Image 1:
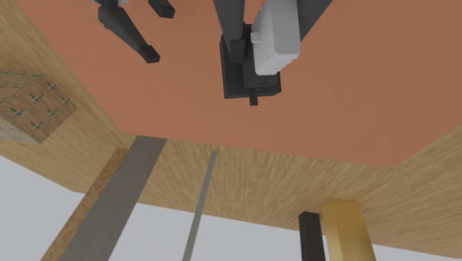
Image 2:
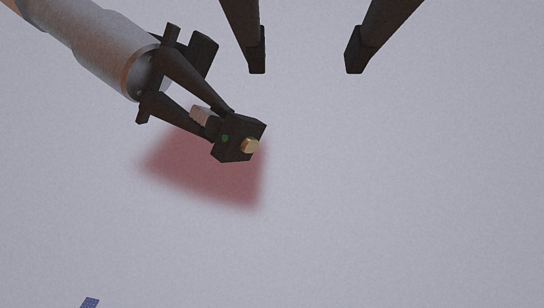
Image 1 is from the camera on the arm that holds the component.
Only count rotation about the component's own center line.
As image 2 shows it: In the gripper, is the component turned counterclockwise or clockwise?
Clockwise
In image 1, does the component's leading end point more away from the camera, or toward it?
Away
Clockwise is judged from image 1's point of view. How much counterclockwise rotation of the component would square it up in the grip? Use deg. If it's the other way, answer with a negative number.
-5
